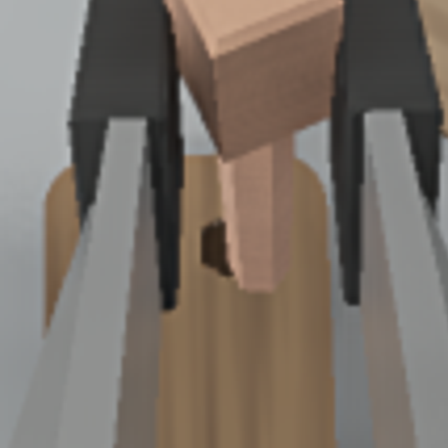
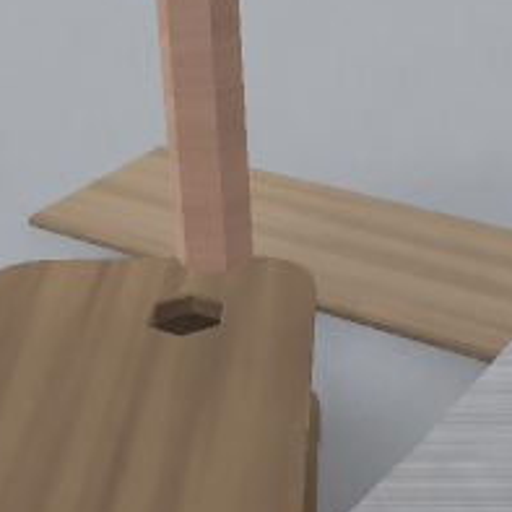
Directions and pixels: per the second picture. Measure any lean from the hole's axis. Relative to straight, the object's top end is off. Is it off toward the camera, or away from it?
away
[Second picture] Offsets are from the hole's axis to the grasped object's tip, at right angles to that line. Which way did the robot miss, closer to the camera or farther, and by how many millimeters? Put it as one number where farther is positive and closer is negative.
-5.2 mm
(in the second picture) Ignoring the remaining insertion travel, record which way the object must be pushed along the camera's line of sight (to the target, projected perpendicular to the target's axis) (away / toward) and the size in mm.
Away, 5.2 mm
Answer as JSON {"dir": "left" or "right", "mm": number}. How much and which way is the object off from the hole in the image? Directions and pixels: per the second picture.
{"dir": "right", "mm": 3.7}
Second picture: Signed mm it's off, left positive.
-3.7 mm
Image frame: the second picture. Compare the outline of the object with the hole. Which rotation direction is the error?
Counterclockwise
